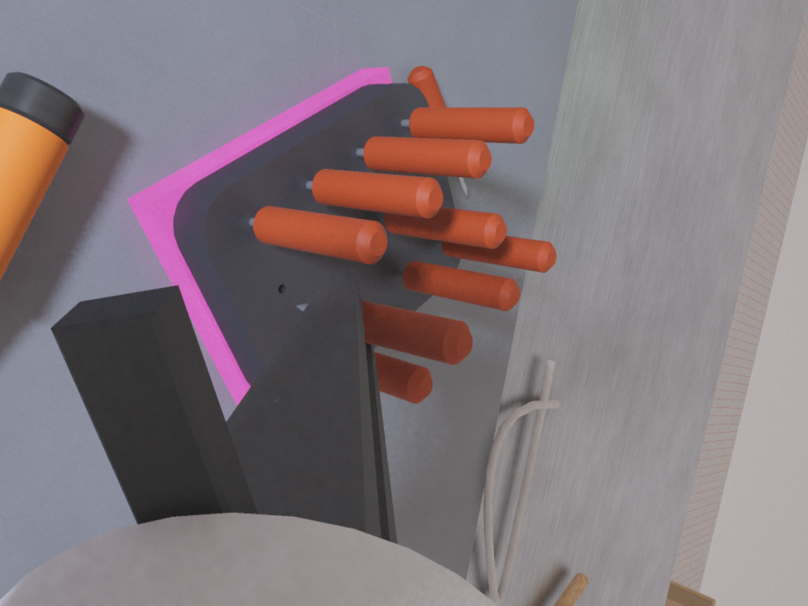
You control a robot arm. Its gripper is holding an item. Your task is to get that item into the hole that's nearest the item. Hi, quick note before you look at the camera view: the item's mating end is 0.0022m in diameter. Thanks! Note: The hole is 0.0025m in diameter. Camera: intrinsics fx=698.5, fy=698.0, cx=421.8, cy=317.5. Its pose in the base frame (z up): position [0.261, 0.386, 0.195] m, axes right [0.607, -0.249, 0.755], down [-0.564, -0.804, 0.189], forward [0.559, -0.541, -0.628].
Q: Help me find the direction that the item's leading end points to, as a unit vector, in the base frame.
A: [0.00, -0.04, -1.00]
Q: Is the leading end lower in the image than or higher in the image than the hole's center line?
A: Lower
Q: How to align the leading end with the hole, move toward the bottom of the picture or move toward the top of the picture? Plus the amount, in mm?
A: Up, 3.2 mm
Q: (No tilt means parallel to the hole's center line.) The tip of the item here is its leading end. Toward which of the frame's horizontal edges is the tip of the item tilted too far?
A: Toward the bottom edge
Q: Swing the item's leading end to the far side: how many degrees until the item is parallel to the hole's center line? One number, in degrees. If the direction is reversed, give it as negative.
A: -1
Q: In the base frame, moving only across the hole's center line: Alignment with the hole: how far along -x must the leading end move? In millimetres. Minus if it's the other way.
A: -4.7
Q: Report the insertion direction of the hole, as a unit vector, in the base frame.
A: [0.00, 0.00, -1.00]
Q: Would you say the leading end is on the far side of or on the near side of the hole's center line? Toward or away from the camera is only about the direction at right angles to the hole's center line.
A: Near side
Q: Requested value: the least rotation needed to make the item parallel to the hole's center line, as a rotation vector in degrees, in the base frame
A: [2, 0, 0]
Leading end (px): [297, 306]
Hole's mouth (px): [282, 289]
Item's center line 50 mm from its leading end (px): [452, 341]
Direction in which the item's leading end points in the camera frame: [-0.75, -0.16, 0.65]
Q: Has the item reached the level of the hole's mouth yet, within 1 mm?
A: No
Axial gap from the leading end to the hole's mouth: 11.3 mm
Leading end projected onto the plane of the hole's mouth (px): [269, 298]
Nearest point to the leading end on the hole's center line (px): [310, 296]
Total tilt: 2°
